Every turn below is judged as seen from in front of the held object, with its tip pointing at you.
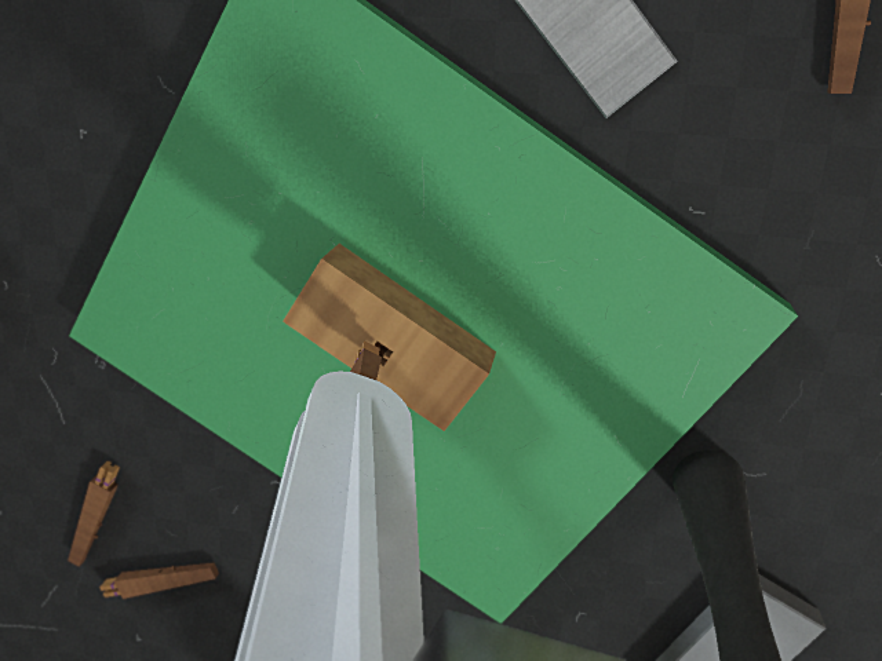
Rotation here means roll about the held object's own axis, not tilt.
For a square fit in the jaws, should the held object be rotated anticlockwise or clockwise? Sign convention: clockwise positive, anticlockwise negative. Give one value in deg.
6
